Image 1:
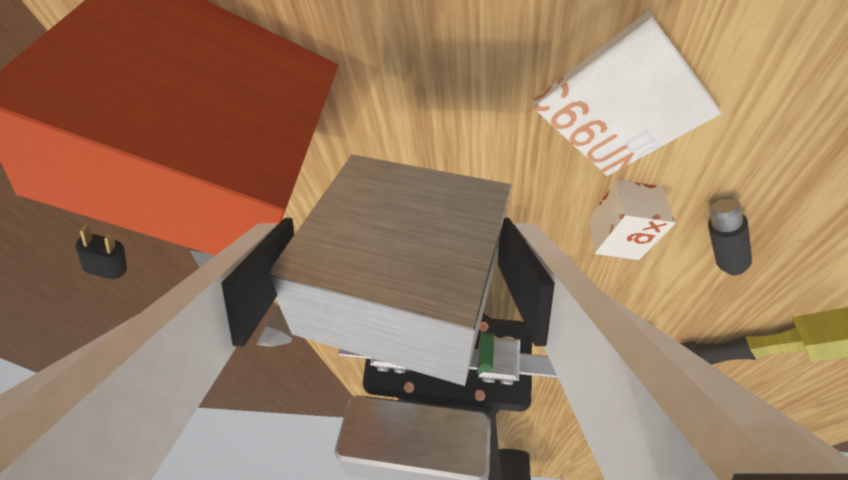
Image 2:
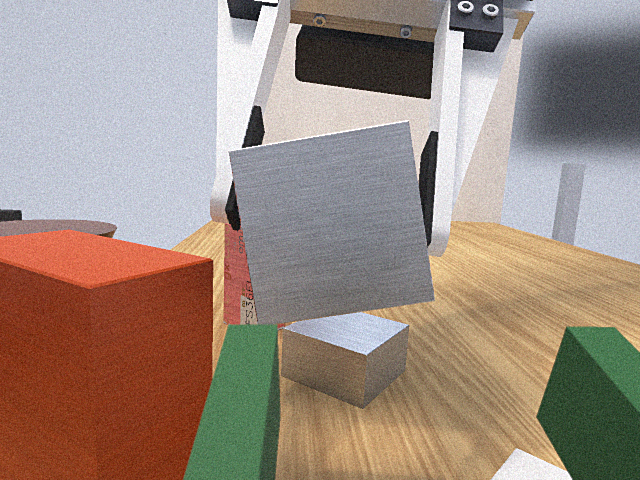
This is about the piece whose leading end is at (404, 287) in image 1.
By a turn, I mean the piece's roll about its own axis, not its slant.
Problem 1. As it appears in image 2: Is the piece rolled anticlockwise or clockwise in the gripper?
anticlockwise
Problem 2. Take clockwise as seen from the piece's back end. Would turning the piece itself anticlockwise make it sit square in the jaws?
yes
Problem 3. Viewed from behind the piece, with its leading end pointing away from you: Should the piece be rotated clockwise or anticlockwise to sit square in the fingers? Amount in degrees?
anticlockwise, 18 degrees
